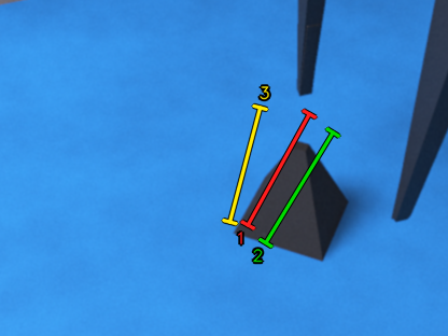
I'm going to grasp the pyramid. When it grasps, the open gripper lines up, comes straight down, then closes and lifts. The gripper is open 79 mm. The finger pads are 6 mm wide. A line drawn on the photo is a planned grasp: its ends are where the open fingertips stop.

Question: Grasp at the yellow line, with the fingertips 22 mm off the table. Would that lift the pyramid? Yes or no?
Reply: No
